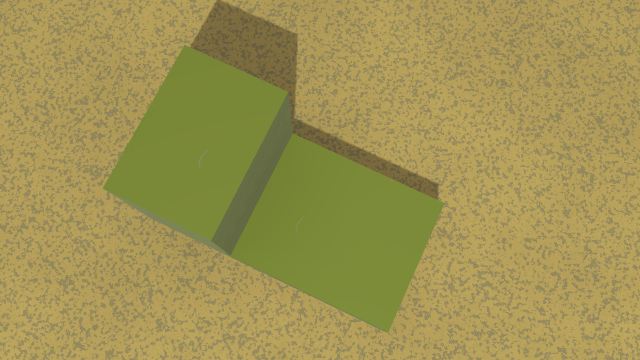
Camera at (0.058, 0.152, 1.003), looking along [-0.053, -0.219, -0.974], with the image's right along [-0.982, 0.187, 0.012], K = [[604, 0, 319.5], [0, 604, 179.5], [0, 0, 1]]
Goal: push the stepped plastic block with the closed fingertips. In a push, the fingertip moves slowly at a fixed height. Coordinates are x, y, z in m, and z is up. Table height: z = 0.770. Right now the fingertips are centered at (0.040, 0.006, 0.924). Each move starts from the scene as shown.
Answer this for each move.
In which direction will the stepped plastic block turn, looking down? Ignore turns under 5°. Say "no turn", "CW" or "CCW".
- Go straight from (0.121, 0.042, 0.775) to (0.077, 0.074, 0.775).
CW
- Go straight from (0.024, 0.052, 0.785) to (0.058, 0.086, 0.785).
no turn
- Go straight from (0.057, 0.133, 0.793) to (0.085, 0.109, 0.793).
CW
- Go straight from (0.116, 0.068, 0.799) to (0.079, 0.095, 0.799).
no turn
